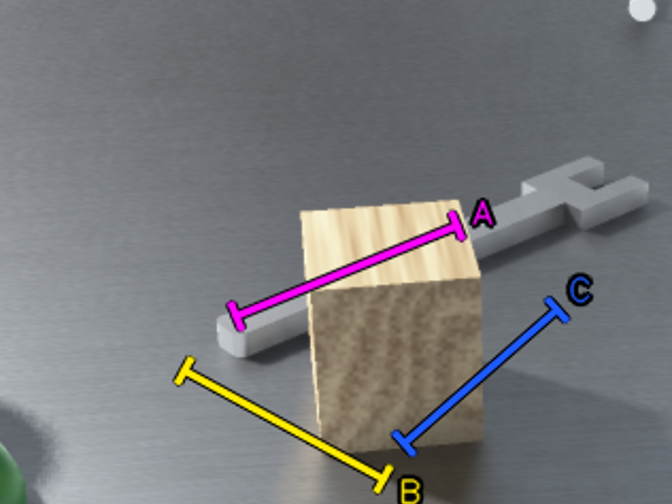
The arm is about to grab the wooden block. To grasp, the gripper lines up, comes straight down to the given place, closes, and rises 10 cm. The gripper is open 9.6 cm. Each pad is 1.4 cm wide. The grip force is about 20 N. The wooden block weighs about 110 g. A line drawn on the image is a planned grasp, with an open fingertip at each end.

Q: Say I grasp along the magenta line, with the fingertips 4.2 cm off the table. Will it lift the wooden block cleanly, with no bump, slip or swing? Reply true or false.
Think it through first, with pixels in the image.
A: Open fingertips: (236, 316) and (456, 225)
Way in: clear.
The fingers overlap it by 2.1 cm from their tips.
They meet a corner or a slope.
That's too steep for friction to hold.
Answer: false
